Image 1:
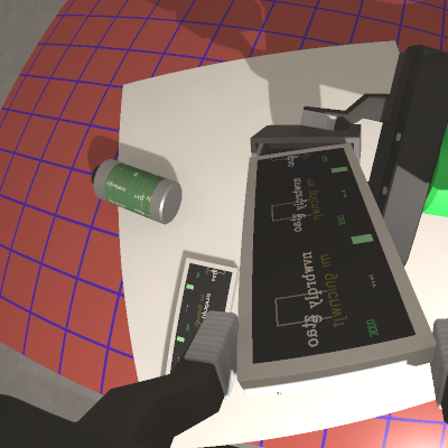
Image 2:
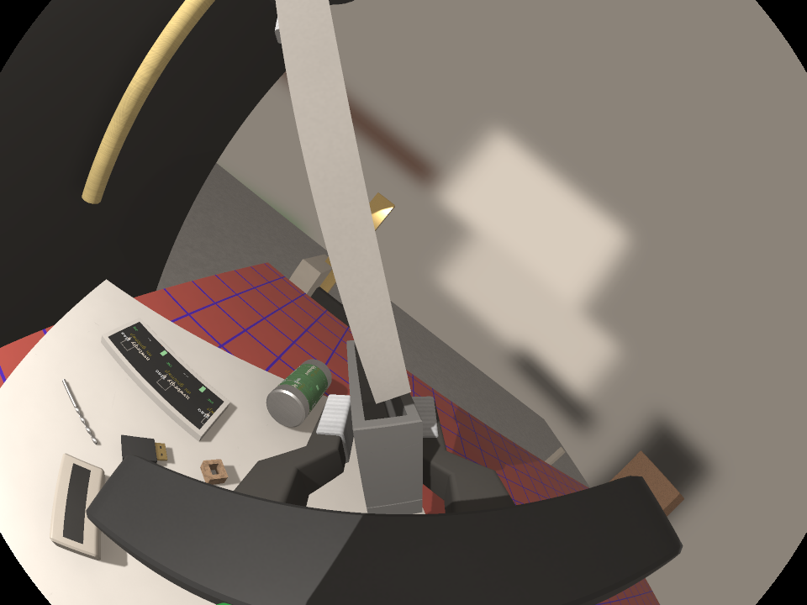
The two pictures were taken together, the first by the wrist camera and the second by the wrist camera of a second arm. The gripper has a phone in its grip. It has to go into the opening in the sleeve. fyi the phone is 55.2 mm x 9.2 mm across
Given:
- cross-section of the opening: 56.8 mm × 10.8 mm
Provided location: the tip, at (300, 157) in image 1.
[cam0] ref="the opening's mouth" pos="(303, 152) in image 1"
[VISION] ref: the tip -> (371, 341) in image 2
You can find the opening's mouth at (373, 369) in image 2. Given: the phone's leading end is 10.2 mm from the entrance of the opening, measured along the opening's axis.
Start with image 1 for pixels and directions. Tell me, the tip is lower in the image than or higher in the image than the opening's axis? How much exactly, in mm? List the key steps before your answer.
Tip at (300, 157), opening at (303, 152)
Gap along the axis ≈ 10.2 mm
Pushed straight in, it lands at (304, 152)
Its miss has a component of 0.1 px toward the bottom of the picture
Scale that way ≈ 1.7 px/mm
Offset = 0.1 / 1.7 = 0.1 mm
So: Lower, 0.1 mm
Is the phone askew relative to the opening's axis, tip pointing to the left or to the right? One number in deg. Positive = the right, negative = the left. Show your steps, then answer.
Tip at (300, 157)
50 mm back along its center line: (308, 208)
If it were straight, that would be at (280, 189)
The difference has a component of 25.4 px to the right
At about 2.29 px/mm, that's 25.4 / 2.29 = 11.1 mm
Its tail end leans asin(11.1 / 50) = 13° that way, so its tip points to the left
So: -13
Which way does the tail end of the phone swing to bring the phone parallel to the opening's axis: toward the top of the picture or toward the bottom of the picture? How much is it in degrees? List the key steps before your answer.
Tip at (300, 157)
50 mm back along its center line: (308, 208)
If it were straight, that would be at (280, 189)
The difference has a component of 21.2 px toward the bottom of the picture
At about 2.19 px/mm, that's 21.2 / 2.19 = 9.7 mm
Its tail end leans asin(9.7 / 50) = 11° that way, so its tip points toward the top of the picture
So: Up, 11°
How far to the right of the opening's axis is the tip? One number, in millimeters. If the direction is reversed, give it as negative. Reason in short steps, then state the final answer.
Tip at (300, 157), opening at (303, 152)
Gap along the axis ≈ 10.2 mm
Pushed straight in, it lands at (304, 152)
Its miss has a component of 0.1 px to the right
Scale that way ≈ 1.73 px/mm
Offset = 0.1 / 1.73 = 0.1 mm
So: +0.1
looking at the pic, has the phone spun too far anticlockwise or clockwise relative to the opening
anticlockwise
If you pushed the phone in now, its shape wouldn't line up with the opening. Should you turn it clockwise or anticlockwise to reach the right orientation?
Turn it clockwise.
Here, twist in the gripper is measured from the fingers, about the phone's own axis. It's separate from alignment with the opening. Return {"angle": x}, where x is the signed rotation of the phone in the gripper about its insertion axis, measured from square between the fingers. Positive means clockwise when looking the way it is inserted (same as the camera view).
{"angle": -3}
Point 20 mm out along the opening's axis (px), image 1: (297, 162)
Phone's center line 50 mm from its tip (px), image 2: (330, 184)
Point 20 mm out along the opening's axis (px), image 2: (369, 312)
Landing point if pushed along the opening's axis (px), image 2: (373, 369)
